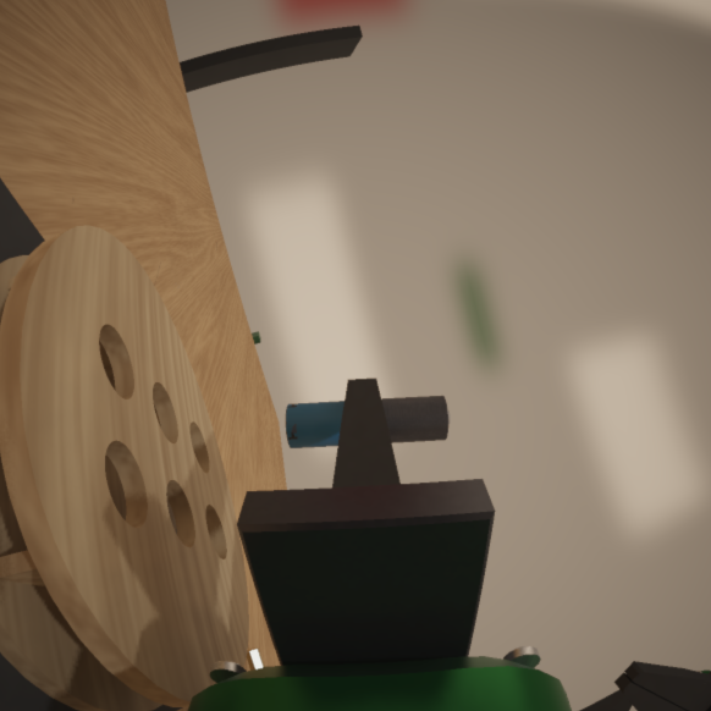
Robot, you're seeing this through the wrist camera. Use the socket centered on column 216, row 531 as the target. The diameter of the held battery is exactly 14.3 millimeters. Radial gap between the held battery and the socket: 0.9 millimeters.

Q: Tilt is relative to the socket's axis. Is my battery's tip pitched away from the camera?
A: Yes.

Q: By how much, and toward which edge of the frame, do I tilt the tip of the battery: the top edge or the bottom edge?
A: 13° toward the bottom edge

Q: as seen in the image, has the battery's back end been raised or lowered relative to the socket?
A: it's been lowered.

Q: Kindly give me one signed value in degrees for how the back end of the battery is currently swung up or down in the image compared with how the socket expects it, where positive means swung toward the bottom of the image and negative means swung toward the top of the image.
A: +13°

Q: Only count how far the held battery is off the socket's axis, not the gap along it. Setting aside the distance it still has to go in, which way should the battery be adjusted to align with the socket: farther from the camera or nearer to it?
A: Nearer

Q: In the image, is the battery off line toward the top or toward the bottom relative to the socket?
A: Toward the top

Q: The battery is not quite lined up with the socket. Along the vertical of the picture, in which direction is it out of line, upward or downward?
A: Upward
